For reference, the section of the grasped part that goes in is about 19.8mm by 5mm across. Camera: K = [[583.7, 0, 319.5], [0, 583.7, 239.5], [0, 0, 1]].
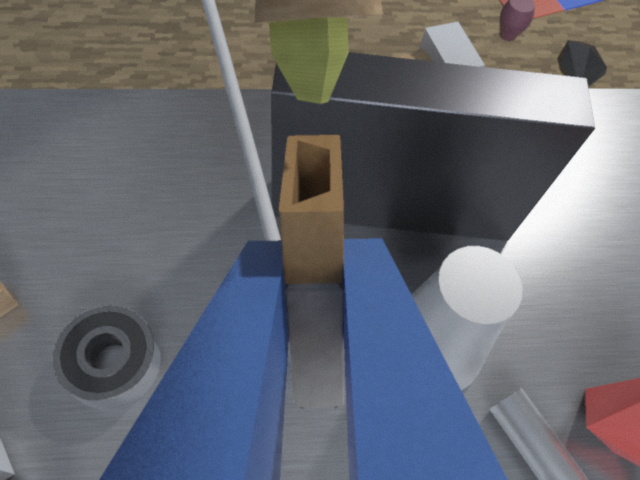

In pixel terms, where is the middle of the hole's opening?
(312, 169)

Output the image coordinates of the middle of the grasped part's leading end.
(314, 101)

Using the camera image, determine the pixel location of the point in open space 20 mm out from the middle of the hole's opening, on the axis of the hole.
(307, 37)

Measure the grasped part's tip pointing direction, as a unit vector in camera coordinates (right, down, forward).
[0.04, 0.94, 0.34]

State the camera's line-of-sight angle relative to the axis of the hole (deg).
62

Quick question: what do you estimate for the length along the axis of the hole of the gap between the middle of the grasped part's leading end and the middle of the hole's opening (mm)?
8.6

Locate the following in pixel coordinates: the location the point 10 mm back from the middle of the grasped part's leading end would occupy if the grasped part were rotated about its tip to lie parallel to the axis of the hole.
(312, 34)

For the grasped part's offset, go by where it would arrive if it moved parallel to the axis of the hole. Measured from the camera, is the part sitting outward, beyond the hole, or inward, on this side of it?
Outward

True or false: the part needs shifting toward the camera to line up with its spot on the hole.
True

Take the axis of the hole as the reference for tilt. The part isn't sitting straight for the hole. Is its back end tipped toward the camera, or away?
Away

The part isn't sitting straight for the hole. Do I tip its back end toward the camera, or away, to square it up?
Toward

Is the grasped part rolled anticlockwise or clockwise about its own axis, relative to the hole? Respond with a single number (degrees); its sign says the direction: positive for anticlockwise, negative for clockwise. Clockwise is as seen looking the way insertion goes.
28

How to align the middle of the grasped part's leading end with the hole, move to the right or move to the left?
left

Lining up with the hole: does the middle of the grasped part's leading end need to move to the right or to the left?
left
